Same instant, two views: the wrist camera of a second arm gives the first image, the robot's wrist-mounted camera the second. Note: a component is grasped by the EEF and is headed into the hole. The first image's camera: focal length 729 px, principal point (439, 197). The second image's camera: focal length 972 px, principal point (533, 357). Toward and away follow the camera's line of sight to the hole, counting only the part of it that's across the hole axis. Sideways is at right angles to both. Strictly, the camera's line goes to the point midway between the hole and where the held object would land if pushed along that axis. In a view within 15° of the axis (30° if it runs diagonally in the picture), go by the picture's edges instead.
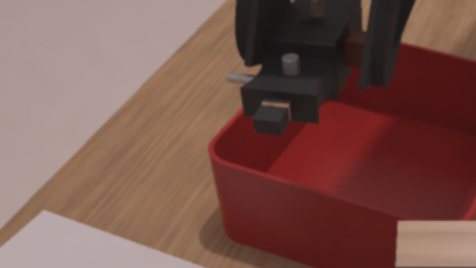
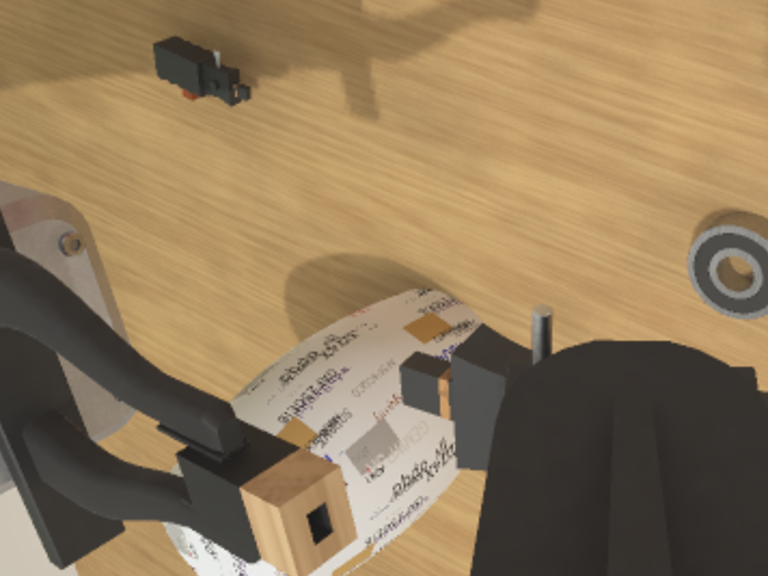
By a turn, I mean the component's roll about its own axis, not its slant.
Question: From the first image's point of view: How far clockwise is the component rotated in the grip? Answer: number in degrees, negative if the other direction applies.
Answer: -6

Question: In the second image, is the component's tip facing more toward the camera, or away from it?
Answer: away

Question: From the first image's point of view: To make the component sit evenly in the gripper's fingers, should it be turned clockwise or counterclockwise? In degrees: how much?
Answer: clockwise, 6 degrees

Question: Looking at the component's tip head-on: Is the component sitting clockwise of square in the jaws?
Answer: no
